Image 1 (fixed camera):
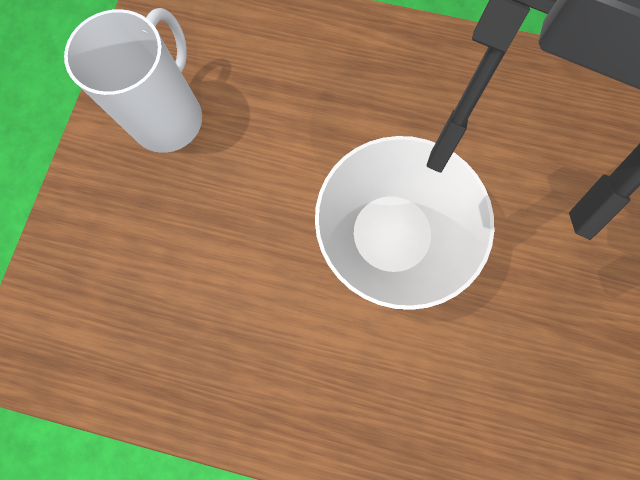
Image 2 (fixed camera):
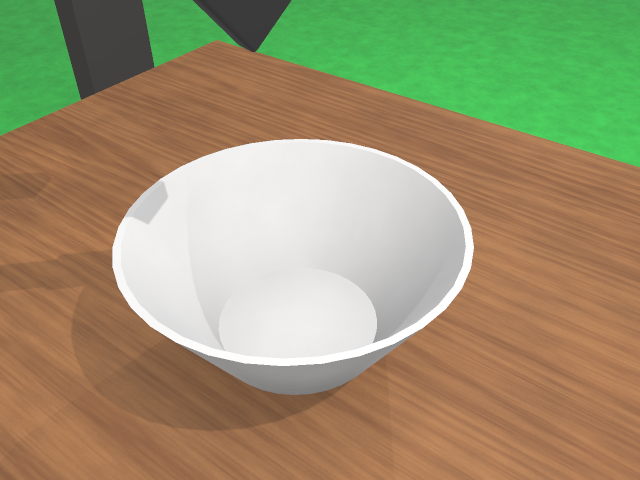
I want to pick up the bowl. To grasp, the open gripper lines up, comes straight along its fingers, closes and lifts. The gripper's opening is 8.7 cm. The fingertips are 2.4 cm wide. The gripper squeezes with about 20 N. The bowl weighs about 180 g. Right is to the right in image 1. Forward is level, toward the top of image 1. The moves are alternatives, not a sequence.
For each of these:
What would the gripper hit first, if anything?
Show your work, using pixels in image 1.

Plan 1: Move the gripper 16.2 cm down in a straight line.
Path of the gripper's tip: (506, 193) to (434, 242)
Height above the table: 16.4 cm to 0.2 cm
After 15.2 cm, a finger hits the bowl at (415, 140).
Answer: The bowl

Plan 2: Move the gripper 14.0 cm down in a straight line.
Path of the gripper's tip: (506, 193) to (440, 238)
Height above the table: 16.4 cm to 2.5 cm
Nothing is in the way.
Answer: Nothing

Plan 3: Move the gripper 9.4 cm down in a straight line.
Path of the gripper's tip: (506, 193) to (456, 227)
Height above the table: 16.4 cm to 7.0 cm
Nothing is in the way.
Answer: Nothing
